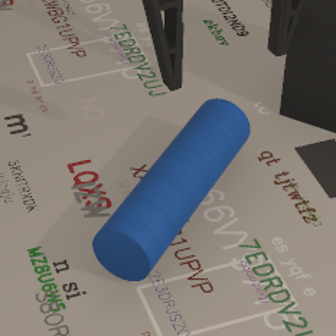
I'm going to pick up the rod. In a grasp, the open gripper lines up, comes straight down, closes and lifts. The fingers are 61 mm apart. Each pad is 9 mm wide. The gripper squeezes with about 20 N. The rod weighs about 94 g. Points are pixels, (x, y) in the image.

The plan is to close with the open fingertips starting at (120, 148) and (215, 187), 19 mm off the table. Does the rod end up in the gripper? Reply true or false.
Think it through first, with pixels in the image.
Way in: clear.
The fingers overlap it by 15 mm from their tips.
Width at the pads: 33 mm
Once gripped, the pads press on it about 10° from head-on.
Weight: about 94 g
Center of mass: (176, 185), 8 mm horizontally from the middle of where it's gripped
The pads can hold that.
Answer: true
